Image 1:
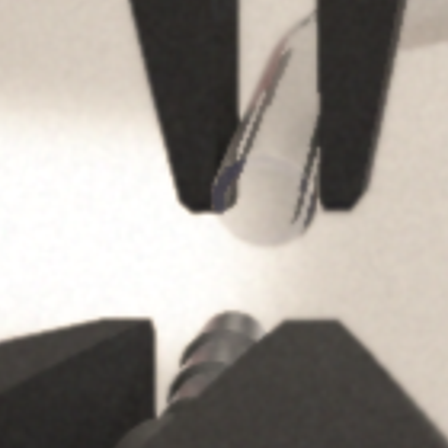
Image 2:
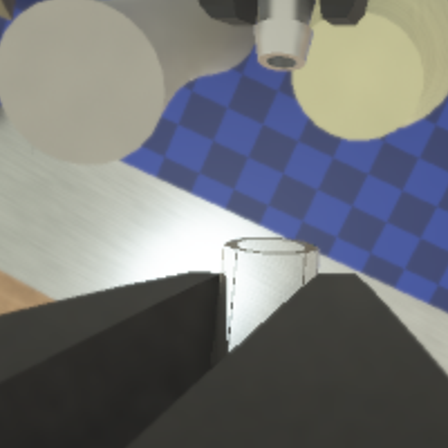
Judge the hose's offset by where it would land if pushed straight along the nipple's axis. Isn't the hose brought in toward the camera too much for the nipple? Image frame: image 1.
Yes
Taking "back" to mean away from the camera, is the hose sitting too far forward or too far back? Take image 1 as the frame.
too far forward
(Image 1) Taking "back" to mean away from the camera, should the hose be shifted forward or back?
back
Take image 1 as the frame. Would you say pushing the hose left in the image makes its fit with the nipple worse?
Yes
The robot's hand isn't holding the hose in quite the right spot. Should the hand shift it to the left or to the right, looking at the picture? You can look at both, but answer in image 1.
It should shift it to the right.
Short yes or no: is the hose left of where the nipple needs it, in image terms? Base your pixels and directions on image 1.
Yes
